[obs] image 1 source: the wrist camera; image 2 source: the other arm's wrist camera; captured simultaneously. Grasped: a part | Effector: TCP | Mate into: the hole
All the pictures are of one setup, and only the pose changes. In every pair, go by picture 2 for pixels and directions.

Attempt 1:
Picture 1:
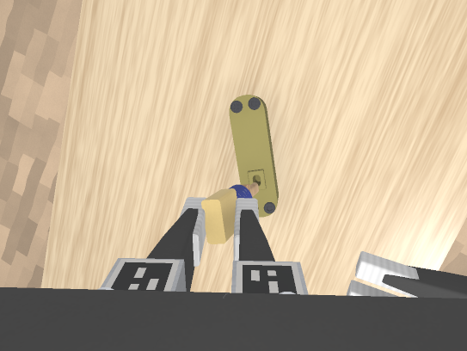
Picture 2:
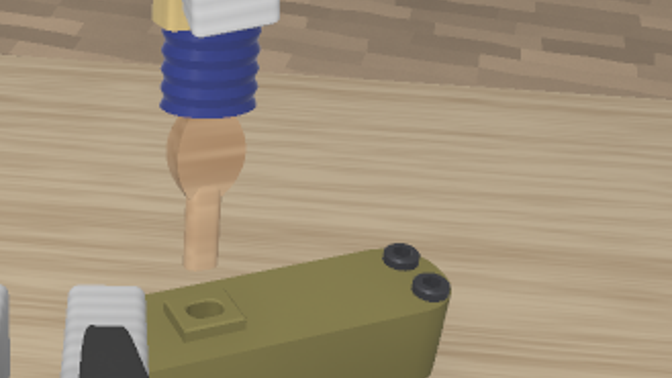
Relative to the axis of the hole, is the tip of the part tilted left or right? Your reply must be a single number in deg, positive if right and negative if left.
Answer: 2

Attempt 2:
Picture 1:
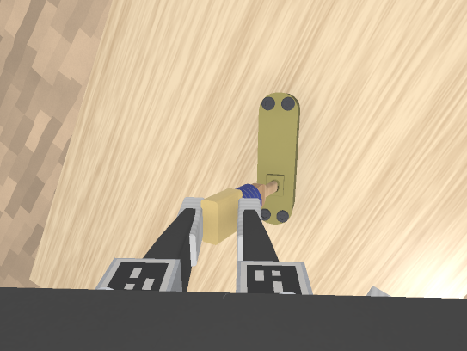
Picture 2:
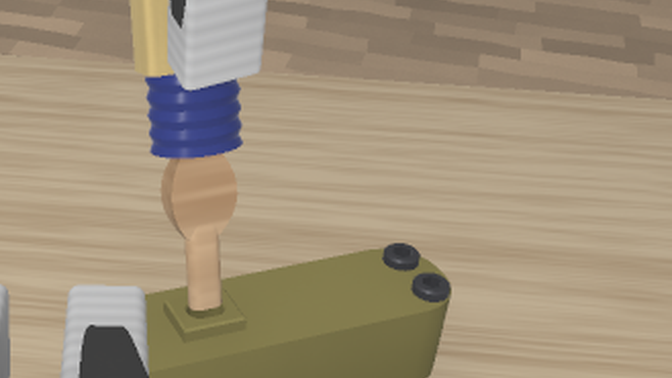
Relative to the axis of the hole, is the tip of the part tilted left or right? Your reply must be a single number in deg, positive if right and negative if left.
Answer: 8

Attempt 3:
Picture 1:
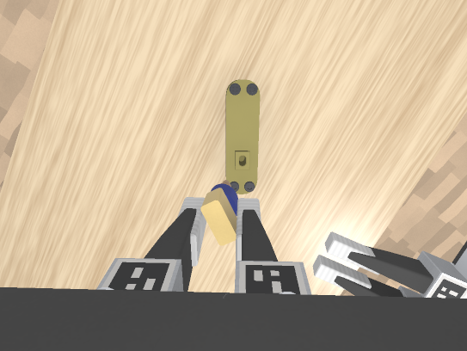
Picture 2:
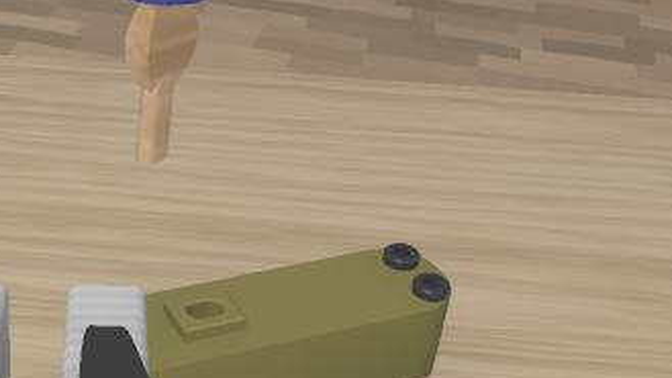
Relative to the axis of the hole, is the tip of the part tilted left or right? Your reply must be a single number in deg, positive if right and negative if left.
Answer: -2
